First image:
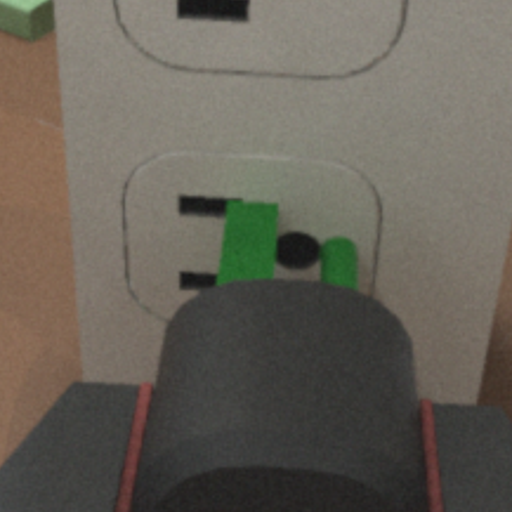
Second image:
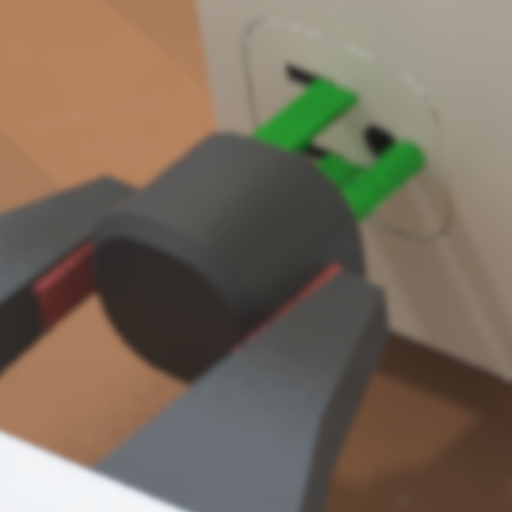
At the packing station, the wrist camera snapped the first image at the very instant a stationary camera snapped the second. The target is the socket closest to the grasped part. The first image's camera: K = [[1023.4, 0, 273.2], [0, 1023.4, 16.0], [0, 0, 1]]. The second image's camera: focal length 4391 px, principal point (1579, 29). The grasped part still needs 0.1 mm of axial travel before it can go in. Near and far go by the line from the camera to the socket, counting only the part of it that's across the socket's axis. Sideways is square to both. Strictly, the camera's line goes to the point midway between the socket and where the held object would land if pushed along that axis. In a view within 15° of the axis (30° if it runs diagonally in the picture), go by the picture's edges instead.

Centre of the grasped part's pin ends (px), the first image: (292, 245)
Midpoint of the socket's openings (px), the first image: (250, 248)
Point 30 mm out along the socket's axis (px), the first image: (230, 449)
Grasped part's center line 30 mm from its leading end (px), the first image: (282, 448)
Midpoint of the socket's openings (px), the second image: (347, 130)
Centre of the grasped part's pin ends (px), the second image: (378, 138)
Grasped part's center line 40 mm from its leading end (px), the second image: (172, 312)
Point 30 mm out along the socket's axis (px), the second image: (194, 258)
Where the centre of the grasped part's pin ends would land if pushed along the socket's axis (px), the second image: (379, 137)
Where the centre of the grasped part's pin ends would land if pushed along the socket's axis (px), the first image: (292, 244)
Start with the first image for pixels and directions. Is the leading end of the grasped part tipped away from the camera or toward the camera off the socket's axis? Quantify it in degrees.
0 deg
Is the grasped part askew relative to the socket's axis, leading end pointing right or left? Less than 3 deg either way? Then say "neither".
neither
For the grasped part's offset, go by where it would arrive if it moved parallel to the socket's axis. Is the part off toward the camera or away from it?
toward
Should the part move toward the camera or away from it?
away
